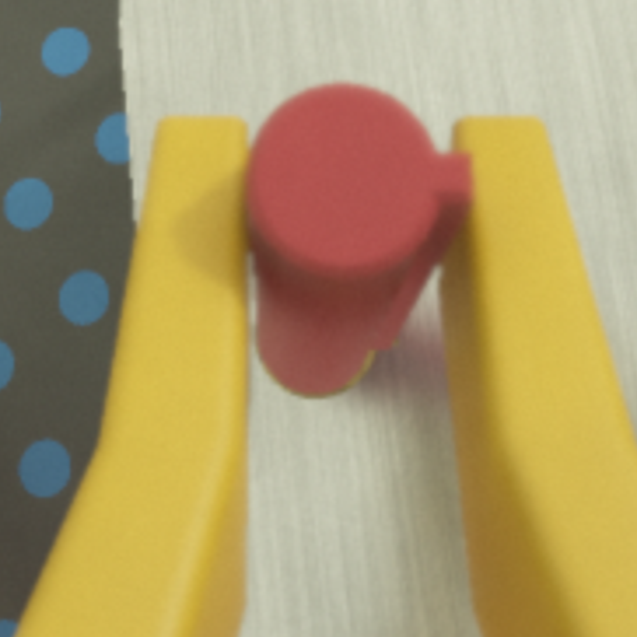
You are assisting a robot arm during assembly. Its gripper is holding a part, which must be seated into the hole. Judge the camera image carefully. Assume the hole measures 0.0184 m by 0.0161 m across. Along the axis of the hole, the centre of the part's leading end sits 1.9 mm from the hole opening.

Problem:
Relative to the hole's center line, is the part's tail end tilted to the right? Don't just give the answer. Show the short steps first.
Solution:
Tip at x=313, y=336
50 mm back along its center line: x=325, y=273
If it were straight, that would be at x=221, y=287
The difference has a component of 101.8 px to the right
At about 10.08 px/mm, that's 101.8 / 10.08 = 10.1 mm
Its tail end leans asin(10.1 / 50) = 12° that way, so its tip points to the left
Final answer: Yes

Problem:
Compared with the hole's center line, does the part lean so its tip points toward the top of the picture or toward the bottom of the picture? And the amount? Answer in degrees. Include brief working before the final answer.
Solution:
Tip at x=313, y=336
50 mm back along its center line: x=325, y=273
If it were straight, that would be at x=221, y=287
The difference has a component of 12.2 px toward the top of the picture
At about 10.53 px/mm, that's 12.2 / 10.53 = 1.2 mm
Its tail end leans asin(1.2 / 50) = 1° that way, so its tip points toward the bottom of the picture
Final answer: Down, 1°

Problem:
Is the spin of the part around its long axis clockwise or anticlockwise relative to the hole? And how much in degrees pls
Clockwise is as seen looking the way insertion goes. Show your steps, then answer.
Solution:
Across its tip, its midline runs from x=254, y=336 to x=372, y=336
Matched to the hole, that would run from x=254, y=343 to x=372, y=329
So it's rolled about 7° clockwise
Final answer: Clockwise, 7°
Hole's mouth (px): x=315, y=332
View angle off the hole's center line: 12°
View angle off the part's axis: 7°
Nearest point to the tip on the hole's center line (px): x=312, y=331
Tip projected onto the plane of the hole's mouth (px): x=316, y=337
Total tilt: 12°
